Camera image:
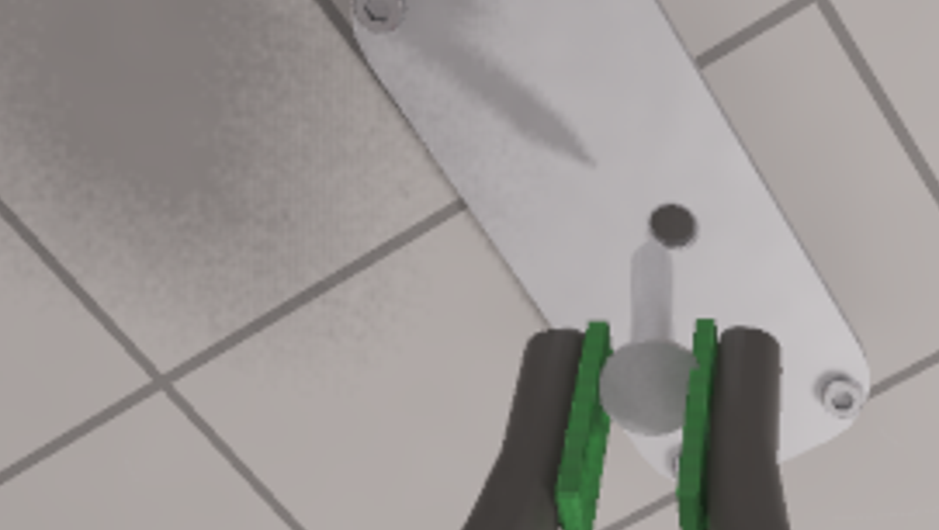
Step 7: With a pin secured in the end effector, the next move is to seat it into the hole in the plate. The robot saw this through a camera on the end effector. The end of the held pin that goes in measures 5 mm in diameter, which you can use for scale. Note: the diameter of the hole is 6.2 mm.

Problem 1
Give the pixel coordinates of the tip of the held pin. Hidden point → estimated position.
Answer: (652, 238)
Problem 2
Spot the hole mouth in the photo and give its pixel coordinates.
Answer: (671, 228)
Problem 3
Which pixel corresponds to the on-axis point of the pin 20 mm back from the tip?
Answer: (652, 306)
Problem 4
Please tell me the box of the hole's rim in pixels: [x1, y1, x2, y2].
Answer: [647, 206, 695, 250]
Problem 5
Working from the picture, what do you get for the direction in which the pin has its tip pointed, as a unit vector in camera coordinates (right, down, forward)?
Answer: [-0.11, -0.47, 0.87]
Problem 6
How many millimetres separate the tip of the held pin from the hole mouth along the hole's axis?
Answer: 10 mm
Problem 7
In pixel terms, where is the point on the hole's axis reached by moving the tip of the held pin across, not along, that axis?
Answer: (667, 258)
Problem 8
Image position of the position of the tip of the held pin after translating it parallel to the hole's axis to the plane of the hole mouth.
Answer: (657, 209)
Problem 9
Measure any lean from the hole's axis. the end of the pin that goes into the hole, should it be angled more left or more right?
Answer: right
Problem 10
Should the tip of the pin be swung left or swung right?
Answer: It should be swung right.
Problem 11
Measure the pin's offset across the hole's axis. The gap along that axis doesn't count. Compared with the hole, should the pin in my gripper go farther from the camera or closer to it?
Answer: It should go farther from the camera.
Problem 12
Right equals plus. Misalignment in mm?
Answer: -2 mm
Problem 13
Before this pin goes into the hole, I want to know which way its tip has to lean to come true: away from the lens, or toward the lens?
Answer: Toward the lens
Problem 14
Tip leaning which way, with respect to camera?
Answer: Away from the camera.
